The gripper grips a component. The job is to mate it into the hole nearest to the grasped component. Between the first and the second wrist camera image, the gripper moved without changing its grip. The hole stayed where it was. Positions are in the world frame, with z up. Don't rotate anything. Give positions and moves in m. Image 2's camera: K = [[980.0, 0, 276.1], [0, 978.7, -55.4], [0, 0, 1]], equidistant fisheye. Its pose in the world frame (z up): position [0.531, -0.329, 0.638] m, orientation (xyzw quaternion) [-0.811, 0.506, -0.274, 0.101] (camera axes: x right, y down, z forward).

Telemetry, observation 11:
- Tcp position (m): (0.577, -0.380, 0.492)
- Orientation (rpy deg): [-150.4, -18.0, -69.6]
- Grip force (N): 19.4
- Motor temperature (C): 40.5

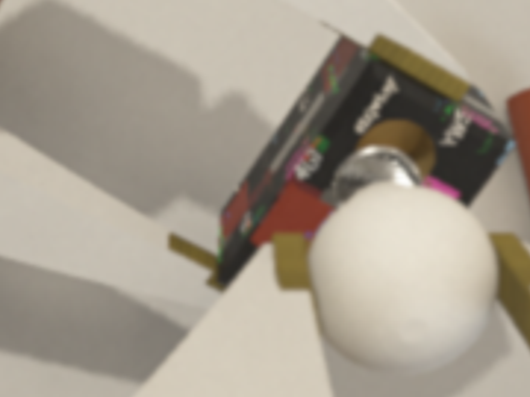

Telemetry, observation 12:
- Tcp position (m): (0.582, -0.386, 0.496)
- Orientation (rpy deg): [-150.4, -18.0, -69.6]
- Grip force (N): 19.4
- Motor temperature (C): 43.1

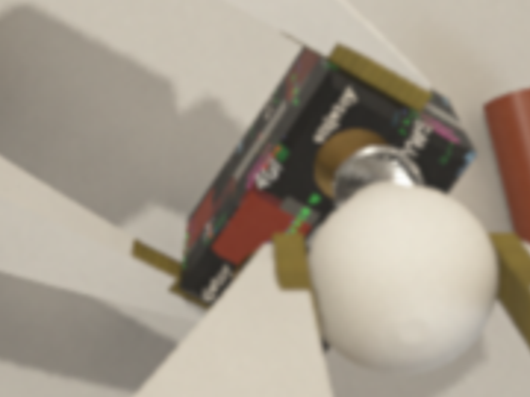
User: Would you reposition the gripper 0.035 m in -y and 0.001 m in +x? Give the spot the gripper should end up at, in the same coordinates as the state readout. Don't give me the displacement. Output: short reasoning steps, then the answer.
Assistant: Now at (0.582, -0.386, 0.496)
Move by (0.001, -0.035, 0.000)
x: 0.582 + 0.001 = 0.583
y: -0.386 - 0.035 = -0.421
z: 0.496 + 0.000 = 0.496
=> (0.583, -0.421, 0.496)
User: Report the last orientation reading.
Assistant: [-150.4, -18.0, -69.6]
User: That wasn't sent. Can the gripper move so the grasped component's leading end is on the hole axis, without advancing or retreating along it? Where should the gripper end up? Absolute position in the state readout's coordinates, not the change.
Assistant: (0.576, -0.389, 0.490)
